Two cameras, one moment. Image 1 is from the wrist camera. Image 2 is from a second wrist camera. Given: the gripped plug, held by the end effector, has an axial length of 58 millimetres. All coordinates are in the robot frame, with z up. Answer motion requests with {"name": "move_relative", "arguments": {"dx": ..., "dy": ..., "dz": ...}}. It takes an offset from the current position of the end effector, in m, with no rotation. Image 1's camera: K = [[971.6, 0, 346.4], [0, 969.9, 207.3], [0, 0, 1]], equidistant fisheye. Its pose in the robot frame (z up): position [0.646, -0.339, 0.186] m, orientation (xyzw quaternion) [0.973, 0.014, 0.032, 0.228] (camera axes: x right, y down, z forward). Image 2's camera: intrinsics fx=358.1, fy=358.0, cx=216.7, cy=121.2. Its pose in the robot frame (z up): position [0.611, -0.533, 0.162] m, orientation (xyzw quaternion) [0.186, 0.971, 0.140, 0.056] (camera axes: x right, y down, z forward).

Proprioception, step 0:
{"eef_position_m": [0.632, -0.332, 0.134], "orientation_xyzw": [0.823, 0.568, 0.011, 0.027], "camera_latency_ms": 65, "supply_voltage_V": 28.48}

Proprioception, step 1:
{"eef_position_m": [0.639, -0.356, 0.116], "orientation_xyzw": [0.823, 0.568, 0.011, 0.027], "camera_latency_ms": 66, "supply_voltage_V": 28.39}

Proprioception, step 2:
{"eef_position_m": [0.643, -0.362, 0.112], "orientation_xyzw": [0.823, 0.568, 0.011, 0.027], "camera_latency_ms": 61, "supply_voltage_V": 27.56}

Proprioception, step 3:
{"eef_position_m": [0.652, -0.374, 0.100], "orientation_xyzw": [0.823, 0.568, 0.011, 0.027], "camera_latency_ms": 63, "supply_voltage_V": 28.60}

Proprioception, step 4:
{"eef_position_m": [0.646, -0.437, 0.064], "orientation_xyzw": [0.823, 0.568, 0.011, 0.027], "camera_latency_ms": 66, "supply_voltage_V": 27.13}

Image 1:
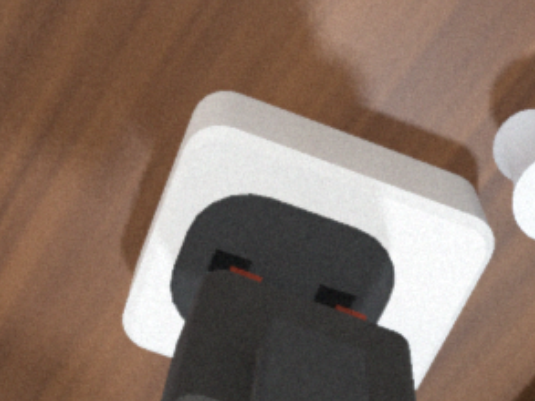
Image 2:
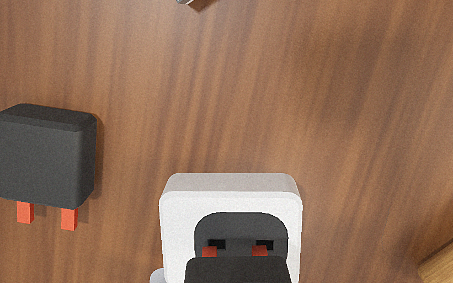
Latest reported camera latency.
66 ms
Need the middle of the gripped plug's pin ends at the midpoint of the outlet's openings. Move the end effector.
{"name": "move_relative", "arguments": {"dx": -0.003, "dy": 0.001, "dz": -0.003}}
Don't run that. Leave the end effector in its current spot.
{"name": "move_relative", "arguments": {"dx": 0.000, "dy": 0.000, "dz": 0.000}}
